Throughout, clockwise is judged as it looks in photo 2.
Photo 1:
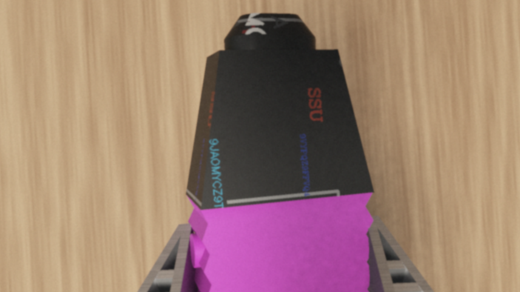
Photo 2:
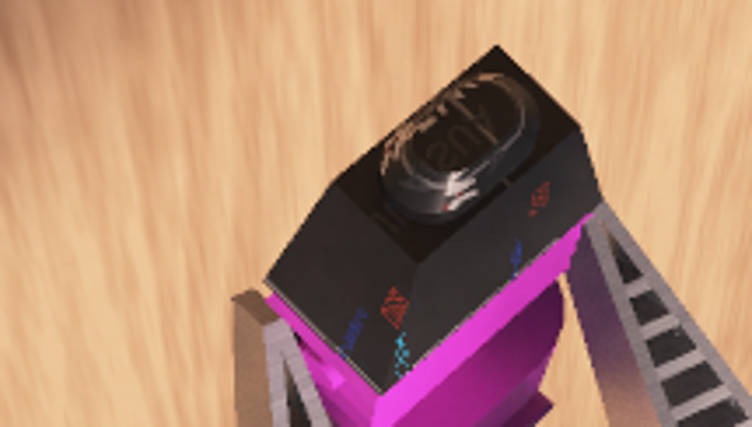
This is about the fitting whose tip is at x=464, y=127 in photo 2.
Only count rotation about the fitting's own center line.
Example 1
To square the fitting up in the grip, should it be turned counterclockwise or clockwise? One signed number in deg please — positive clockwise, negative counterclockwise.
18

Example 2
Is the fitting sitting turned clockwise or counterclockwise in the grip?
counterclockwise

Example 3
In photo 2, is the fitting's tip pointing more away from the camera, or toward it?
toward
